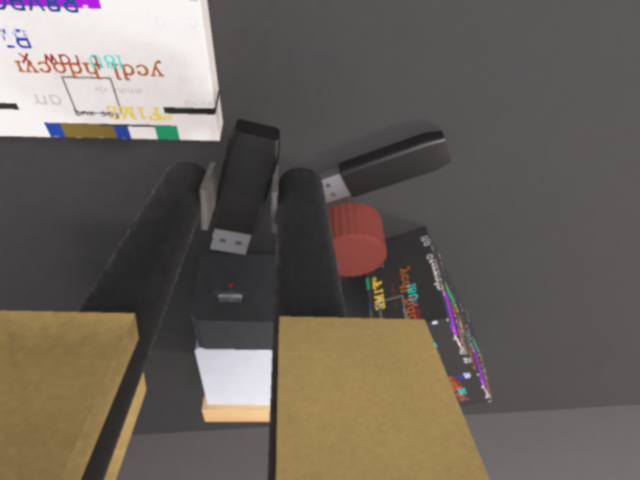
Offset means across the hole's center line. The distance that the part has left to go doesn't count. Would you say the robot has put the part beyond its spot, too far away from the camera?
No
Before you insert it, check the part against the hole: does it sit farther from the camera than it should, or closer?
Closer
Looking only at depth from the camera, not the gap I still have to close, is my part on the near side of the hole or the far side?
It's on the near side.
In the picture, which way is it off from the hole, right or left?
right
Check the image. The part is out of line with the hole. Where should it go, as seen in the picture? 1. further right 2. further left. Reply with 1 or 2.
2
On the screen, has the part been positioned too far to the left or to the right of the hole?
It has been positioned too far to the right.
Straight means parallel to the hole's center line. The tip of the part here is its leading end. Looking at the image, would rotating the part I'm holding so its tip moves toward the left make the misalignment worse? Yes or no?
Yes
